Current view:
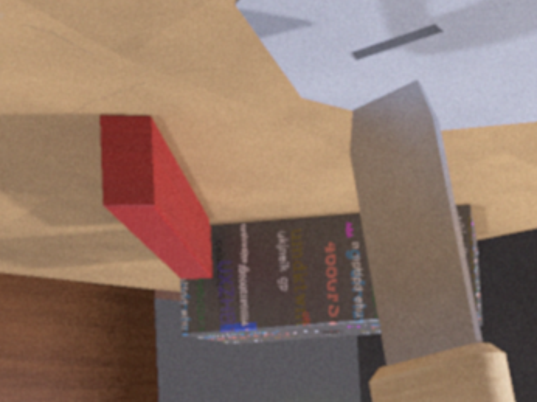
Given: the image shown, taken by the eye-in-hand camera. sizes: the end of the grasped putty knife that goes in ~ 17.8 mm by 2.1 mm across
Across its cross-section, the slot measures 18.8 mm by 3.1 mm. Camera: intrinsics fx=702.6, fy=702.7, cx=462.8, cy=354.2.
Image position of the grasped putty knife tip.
(385, 96)

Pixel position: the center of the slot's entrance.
(393, 42)

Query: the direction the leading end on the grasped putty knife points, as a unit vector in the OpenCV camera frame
[-0.19, -0.97, 0.13]

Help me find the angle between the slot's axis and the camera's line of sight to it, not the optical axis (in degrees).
62

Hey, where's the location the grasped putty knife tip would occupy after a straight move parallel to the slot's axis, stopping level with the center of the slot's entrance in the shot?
(382, 42)

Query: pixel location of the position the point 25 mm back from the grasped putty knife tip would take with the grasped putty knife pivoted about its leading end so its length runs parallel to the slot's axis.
(394, 234)

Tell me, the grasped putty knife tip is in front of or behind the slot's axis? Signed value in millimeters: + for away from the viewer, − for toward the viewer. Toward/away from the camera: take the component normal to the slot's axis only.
0

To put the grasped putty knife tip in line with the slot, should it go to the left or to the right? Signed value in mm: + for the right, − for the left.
2

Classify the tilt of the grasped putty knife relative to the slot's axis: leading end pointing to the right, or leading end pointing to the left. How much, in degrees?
7° left

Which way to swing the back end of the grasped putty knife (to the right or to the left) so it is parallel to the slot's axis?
Left

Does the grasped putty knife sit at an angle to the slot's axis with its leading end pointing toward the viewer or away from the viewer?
Away

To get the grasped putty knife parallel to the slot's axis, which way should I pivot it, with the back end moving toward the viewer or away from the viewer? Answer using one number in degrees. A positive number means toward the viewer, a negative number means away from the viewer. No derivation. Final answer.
-4

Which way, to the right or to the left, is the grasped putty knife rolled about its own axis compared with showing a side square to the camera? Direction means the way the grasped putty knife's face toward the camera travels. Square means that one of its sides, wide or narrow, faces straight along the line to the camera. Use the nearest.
Left
